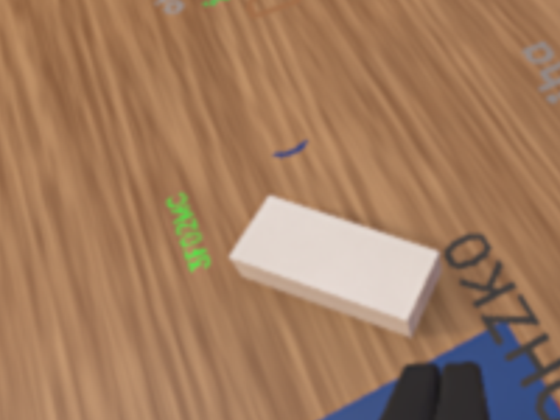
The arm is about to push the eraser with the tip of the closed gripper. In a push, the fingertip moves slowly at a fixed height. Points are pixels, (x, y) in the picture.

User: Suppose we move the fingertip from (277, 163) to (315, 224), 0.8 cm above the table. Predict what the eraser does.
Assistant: It slides, and turns counterclockwise by about 10° (seen from above).
